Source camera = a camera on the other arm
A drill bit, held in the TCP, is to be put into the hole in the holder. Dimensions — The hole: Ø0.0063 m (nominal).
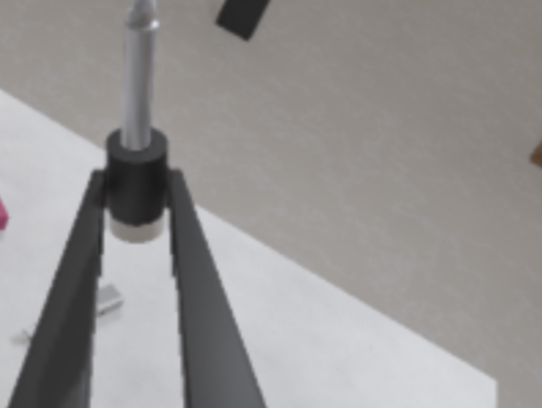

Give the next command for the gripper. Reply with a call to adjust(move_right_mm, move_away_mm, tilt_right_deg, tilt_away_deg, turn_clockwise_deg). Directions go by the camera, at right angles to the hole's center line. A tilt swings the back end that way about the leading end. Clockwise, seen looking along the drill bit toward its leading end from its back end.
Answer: adjust(0.2, 4.4, -2, 7, 0)
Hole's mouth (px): (136, 143)
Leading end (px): (135, 143)
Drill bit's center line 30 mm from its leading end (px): (141, 22)
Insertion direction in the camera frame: [0.00, 0.76, 0.65]
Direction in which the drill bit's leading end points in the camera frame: [-0.03, 0.67, 0.74]
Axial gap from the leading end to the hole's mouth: 3.3 mm
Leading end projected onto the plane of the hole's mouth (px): (135, 155)
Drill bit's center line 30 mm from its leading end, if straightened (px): (135, 12)
